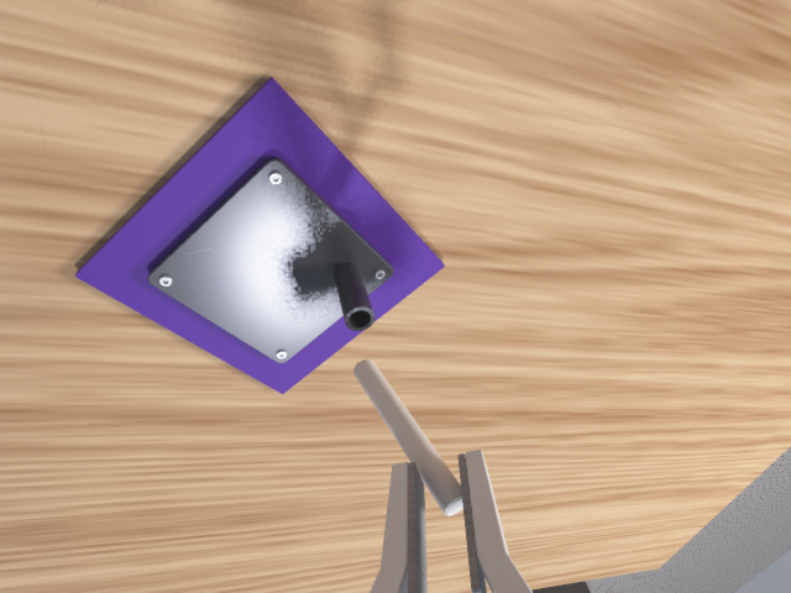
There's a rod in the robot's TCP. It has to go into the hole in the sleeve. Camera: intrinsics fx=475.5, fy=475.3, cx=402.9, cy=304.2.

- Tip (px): [362, 366]
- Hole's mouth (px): [360, 319]
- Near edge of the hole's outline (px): [357, 310]
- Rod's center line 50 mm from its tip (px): [449, 494]
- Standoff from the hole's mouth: 23 mm
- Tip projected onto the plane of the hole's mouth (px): [351, 322]
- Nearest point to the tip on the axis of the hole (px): [372, 363]
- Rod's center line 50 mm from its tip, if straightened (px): [399, 508]
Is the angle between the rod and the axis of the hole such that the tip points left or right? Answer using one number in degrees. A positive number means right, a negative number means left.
-15
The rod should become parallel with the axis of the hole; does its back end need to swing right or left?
Left
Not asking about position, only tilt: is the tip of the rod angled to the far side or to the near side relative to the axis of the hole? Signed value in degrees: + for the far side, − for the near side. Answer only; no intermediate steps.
-5
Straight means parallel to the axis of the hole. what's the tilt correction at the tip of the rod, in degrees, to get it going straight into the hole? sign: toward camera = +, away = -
-5°
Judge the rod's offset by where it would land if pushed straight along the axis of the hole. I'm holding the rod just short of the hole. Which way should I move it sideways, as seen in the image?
Right.
